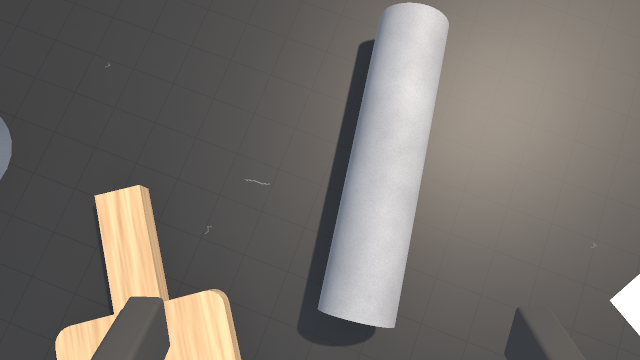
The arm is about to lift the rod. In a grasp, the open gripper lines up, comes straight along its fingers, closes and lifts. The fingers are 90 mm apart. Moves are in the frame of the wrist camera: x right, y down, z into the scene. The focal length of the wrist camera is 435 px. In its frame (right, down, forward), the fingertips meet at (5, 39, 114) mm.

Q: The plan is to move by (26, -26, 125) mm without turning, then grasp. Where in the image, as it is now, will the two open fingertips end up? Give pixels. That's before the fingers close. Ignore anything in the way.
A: (293, 200) and (456, 205)

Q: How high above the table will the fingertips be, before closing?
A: 26 mm

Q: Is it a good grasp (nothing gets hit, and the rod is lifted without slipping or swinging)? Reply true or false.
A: true

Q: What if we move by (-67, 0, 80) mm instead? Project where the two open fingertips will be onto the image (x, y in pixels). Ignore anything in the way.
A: (80, 263) and (281, 268)

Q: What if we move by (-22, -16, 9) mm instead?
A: (99, 256) and (416, 264)
